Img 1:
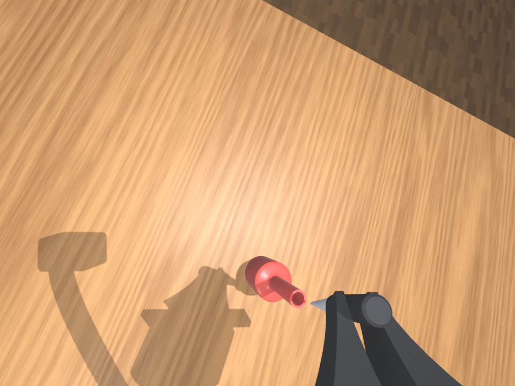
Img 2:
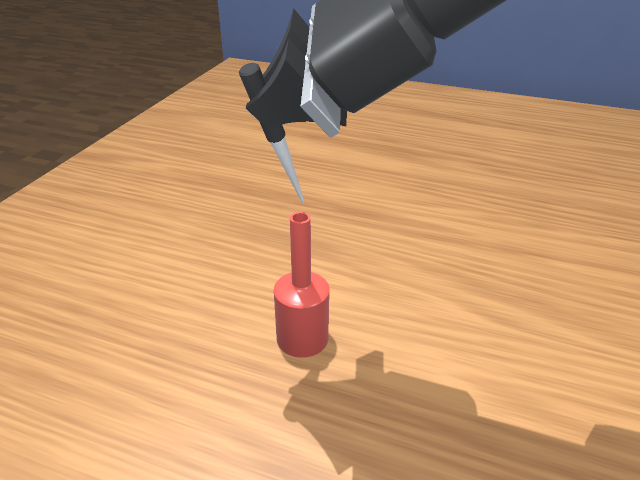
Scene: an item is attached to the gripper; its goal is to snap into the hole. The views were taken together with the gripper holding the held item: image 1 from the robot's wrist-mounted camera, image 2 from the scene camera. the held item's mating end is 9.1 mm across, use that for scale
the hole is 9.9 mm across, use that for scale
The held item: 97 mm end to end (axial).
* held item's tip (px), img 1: [311, 303]
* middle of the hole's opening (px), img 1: [298, 298]
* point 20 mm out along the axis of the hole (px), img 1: [310, 307]
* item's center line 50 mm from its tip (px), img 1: [334, 305]
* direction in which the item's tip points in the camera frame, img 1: [-0.02, 0.41, 0.91]
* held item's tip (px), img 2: [303, 201]
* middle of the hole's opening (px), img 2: [300, 217]
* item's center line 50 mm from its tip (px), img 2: [277, 140]
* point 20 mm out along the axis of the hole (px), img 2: [299, 190]
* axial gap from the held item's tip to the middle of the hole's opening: 0.0071 m
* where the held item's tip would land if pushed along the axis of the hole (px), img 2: [303, 211]
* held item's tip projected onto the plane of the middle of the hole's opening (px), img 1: [307, 300]
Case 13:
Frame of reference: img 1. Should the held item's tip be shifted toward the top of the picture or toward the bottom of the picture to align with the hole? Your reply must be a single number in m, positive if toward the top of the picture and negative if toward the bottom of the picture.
0.0017
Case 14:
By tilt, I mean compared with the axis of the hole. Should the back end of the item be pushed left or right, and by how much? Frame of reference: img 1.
Right, 12°
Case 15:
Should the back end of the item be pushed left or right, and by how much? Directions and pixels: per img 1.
Right, 12°
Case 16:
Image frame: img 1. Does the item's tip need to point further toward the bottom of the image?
No
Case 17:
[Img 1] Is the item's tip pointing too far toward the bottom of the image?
Yes
